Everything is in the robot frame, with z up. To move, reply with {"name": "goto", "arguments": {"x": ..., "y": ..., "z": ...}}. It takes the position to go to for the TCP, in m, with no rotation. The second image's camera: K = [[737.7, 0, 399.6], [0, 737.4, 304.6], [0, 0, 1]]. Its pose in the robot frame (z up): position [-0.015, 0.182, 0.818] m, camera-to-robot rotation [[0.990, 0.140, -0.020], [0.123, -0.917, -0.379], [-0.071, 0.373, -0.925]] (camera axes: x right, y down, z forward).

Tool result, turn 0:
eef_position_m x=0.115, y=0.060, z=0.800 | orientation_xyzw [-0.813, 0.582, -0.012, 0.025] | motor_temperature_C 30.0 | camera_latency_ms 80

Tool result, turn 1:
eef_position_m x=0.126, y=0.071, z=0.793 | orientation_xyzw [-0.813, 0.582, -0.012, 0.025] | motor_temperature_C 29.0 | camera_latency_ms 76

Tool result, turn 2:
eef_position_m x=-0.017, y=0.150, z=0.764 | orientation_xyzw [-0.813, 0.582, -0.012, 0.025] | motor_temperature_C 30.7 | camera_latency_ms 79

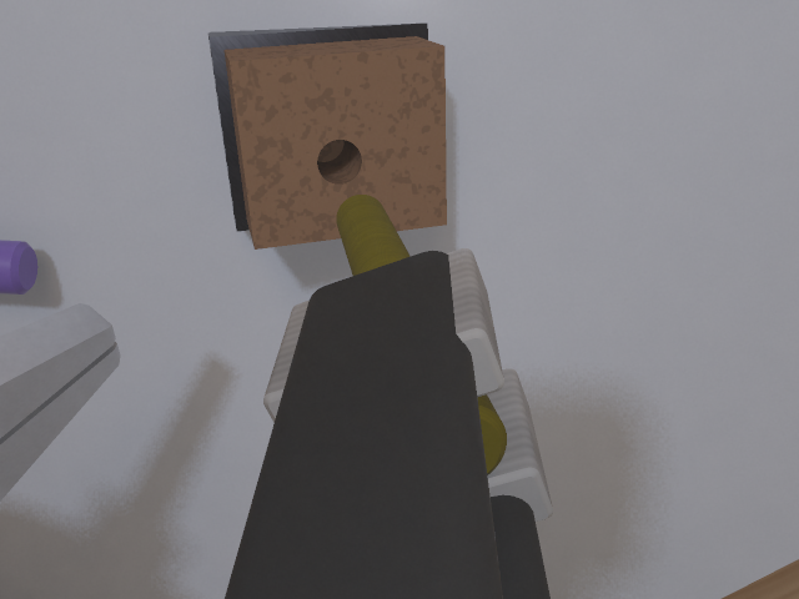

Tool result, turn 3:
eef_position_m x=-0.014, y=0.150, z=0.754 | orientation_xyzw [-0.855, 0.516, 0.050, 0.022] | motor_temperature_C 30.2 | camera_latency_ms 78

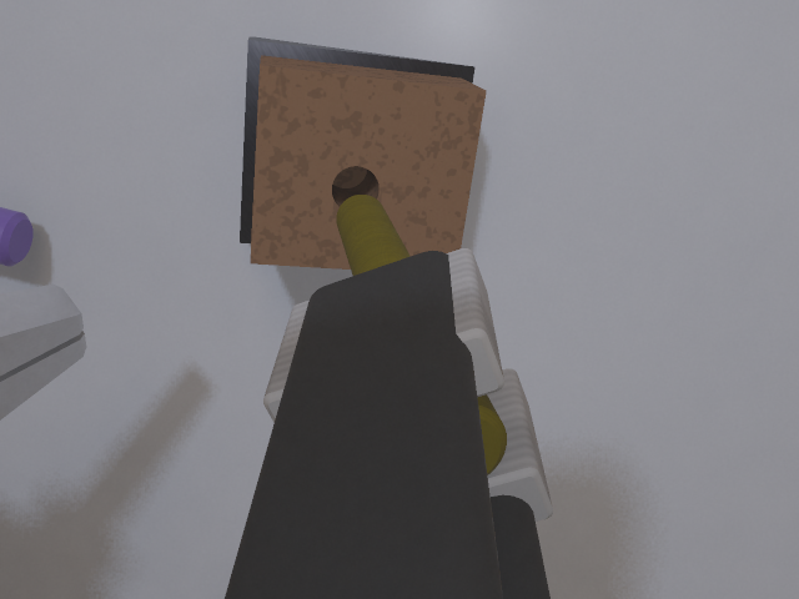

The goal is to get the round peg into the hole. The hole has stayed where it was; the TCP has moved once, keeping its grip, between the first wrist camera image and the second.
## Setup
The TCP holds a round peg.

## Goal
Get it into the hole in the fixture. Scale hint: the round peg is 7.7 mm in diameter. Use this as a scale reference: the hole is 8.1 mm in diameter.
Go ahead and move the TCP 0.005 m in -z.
{"name": "goto", "arguments": {"x": -0.014, "y": 0.150, "z": 0.749}}
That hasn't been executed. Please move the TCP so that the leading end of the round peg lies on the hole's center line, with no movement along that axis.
{"name": "goto", "arguments": {"x": -0.014, "y": 0.151, "z": 0.754}}
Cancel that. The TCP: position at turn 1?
x=0.126, y=0.071, z=0.793
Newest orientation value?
[-0.855, 0.516, 0.050, 0.022]
